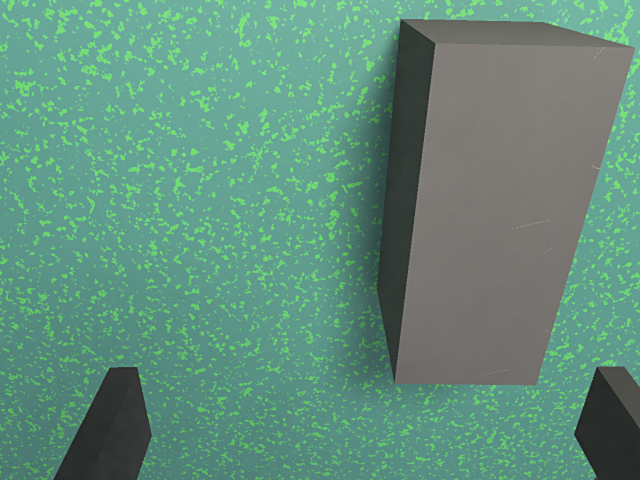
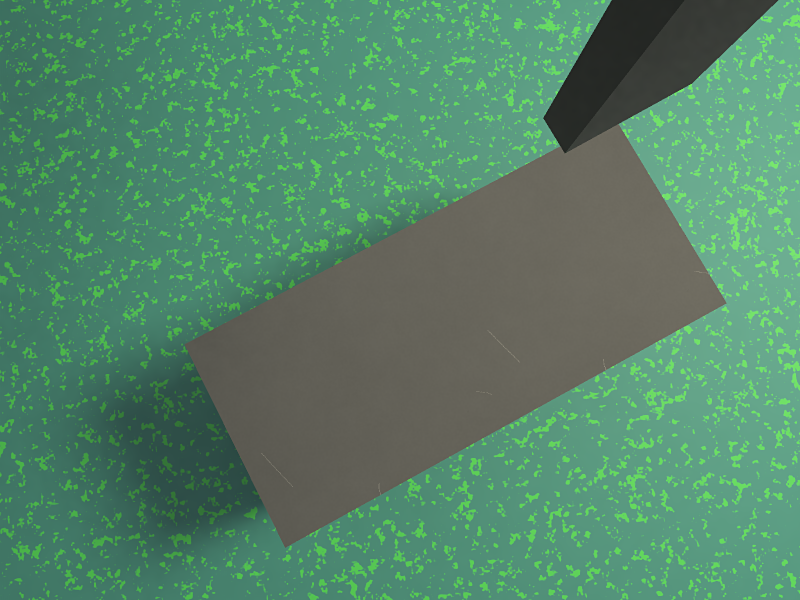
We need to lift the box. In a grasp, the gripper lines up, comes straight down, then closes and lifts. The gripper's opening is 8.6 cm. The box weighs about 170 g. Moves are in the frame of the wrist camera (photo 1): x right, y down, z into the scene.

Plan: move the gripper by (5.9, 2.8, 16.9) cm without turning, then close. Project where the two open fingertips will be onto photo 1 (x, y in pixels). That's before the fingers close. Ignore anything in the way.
(368, 353) and (532, 353)

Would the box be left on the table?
Yes
